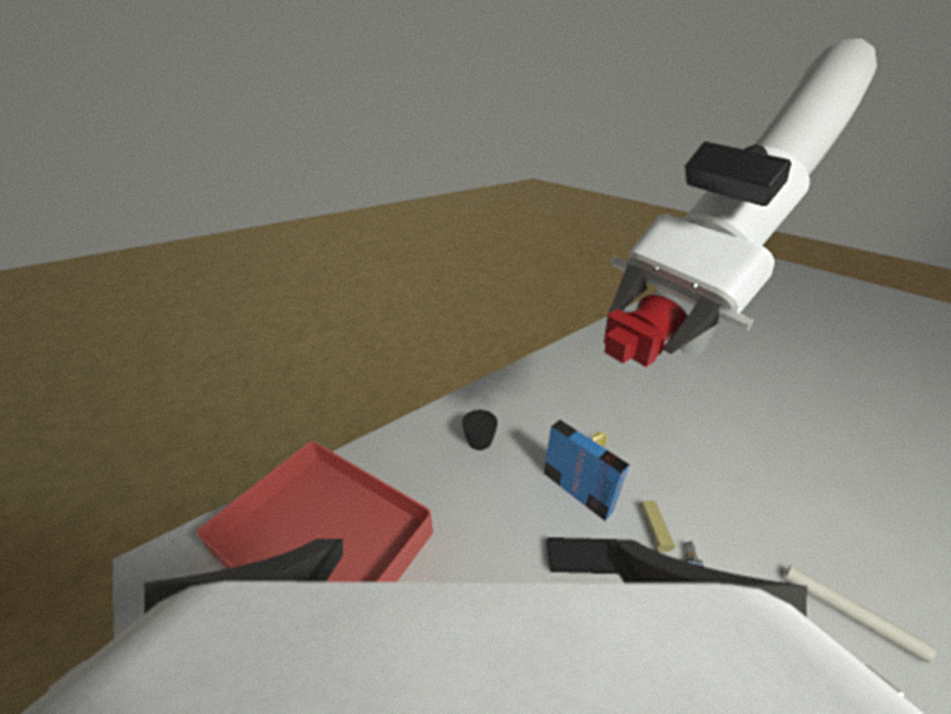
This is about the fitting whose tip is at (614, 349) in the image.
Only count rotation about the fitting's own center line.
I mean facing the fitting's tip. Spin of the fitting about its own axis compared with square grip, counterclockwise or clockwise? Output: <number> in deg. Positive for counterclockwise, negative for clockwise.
4
